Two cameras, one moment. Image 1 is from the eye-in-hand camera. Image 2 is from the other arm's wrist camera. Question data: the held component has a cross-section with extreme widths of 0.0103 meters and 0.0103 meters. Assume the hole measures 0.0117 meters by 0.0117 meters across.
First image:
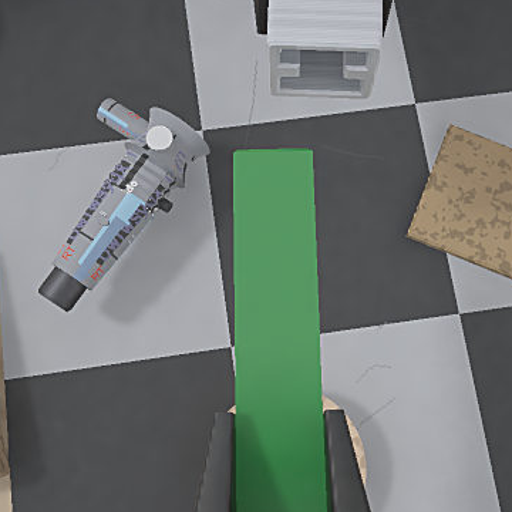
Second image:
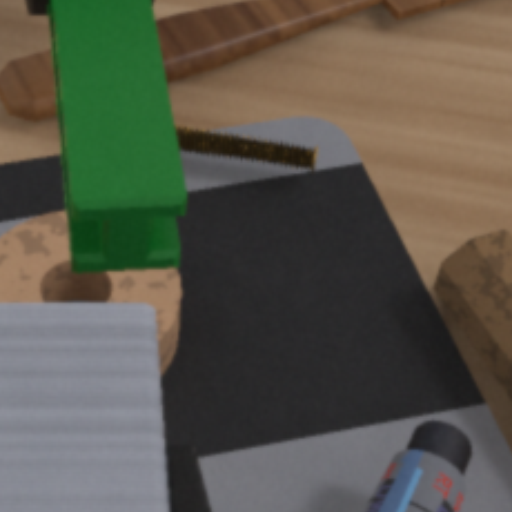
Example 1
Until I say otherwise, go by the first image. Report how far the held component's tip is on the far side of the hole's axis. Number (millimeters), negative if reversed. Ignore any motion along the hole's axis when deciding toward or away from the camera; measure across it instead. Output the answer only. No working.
+1
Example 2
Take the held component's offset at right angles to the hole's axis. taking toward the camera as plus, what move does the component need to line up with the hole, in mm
+1 mm
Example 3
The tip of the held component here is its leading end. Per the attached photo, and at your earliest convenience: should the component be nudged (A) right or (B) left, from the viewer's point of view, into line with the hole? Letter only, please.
A
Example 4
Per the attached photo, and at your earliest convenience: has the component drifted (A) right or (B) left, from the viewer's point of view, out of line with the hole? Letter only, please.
B
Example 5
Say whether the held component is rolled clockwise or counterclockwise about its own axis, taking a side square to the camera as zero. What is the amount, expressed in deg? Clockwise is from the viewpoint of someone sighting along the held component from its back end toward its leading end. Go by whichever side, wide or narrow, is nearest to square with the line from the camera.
0°
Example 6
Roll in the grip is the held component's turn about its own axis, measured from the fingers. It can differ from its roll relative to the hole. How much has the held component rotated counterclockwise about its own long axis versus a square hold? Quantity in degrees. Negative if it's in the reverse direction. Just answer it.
0
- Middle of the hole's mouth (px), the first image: (321, 73)
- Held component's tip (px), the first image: (273, 162)
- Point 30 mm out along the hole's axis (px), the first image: (316, 283)
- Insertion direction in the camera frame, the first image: [0.04, -0.96, 0.26]
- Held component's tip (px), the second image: (128, 240)
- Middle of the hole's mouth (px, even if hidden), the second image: (59, 354)
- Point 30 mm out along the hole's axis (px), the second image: (59, 106)
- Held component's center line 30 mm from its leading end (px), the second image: (99, 29)
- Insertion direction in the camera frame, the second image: [0.00, 0.75, -0.66]
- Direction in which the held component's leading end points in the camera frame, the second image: [0.06, 0.75, -0.66]
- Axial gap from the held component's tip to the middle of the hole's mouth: 13 mm
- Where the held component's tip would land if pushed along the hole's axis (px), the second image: (134, 359)
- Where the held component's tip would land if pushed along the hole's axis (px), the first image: (276, 75)
